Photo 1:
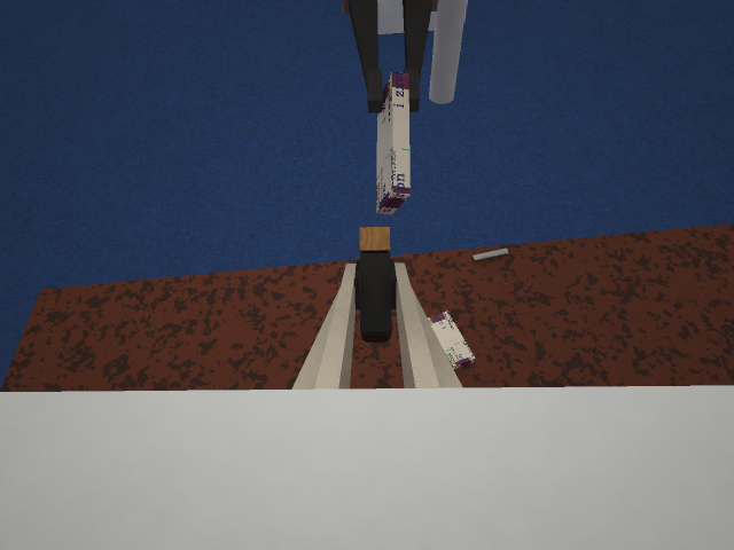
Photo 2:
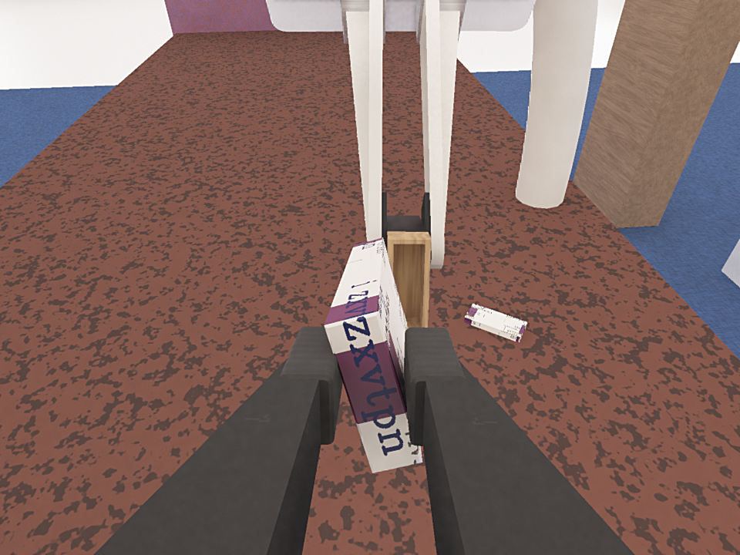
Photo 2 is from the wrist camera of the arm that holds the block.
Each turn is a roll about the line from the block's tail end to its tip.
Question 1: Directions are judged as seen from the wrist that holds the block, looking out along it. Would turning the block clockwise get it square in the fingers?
Yes
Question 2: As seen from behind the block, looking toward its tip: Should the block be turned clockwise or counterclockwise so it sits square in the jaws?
Clockwise
